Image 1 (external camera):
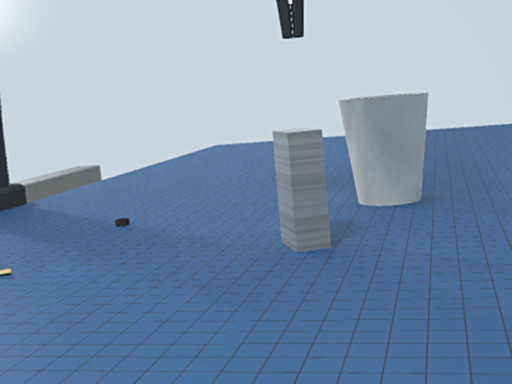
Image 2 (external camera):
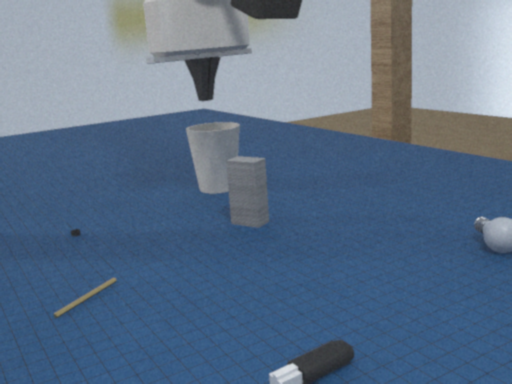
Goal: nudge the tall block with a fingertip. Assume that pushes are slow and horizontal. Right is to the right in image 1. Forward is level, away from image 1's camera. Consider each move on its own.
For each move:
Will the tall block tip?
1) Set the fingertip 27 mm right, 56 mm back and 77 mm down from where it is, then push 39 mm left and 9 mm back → Yes.
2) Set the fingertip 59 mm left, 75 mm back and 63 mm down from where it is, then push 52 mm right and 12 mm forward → Yes.
